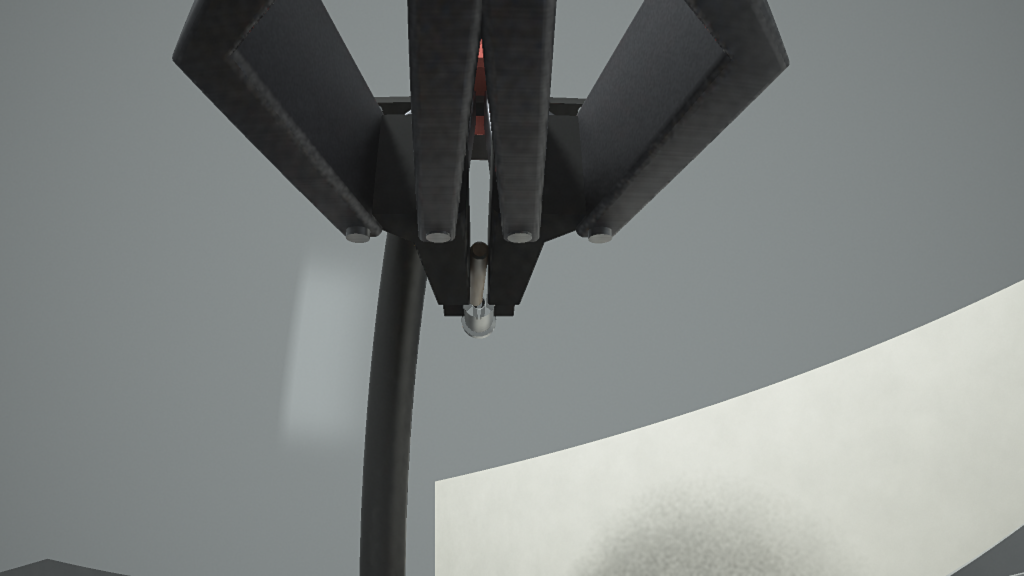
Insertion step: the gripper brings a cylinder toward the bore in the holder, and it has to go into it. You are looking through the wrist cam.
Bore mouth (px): (478, 302)
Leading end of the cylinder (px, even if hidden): (475, 299)
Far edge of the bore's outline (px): (478, 296)
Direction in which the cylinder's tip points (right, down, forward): [-0.08, 0.22, 0.97]
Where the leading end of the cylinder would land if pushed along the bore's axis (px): (475, 317)
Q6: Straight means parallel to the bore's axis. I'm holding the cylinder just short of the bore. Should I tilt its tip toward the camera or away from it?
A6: Toward the camera.
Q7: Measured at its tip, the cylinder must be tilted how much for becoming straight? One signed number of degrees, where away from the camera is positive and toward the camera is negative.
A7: -5°
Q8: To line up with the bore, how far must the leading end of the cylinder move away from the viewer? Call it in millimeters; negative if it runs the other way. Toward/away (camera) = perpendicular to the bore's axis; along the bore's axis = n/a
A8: 6.2
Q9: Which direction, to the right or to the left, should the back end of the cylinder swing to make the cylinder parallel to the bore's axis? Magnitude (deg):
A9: Left, 1°
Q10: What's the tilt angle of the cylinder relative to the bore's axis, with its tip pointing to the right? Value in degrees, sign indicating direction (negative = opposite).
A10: -1
